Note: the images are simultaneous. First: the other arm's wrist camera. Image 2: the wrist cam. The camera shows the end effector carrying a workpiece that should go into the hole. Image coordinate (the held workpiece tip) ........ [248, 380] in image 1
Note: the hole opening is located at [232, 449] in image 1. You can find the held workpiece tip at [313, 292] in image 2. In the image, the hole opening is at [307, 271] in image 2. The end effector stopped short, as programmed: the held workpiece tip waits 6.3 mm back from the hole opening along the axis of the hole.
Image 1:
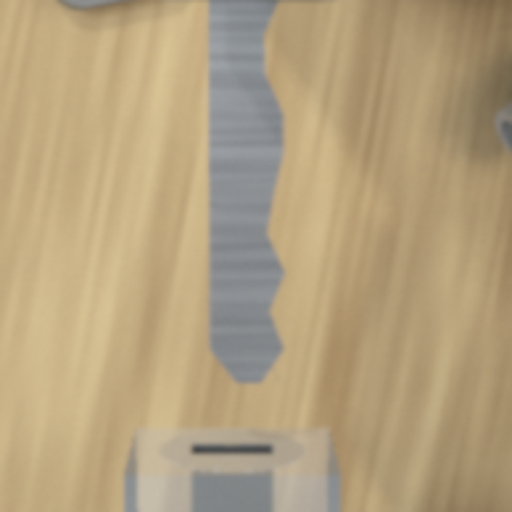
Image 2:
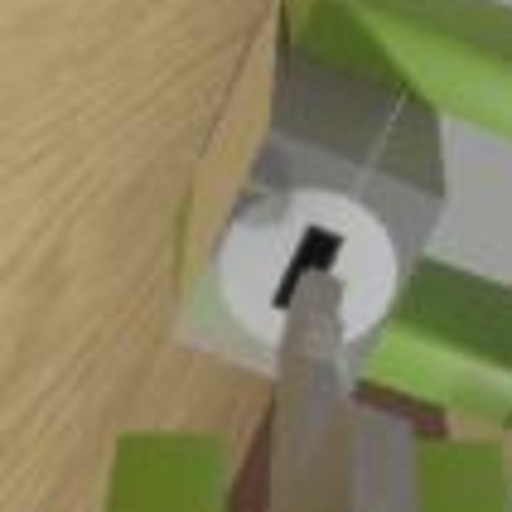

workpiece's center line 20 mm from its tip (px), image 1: [248, 147]
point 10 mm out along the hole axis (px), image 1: [232, 338]
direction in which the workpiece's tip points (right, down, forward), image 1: [0.00, 0.96, 0.28]
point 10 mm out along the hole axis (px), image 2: [305, 333]
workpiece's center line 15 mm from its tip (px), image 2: [310, 395]
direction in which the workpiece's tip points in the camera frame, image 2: [0.00, -0.35, 0.94]
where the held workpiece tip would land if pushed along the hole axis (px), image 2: [314, 254]
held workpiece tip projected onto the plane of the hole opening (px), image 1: [247, 449]
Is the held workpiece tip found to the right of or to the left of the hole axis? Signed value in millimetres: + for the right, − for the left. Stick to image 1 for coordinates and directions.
1.4
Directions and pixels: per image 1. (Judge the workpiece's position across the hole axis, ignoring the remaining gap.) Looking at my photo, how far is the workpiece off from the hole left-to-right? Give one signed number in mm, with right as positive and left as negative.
+1.4 mm
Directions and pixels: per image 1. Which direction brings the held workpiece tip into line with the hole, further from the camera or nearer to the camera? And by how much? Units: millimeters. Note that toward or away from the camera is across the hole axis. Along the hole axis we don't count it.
0.1 mm nearer
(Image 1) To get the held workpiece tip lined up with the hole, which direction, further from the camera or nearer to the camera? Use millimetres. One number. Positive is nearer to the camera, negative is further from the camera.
0.1
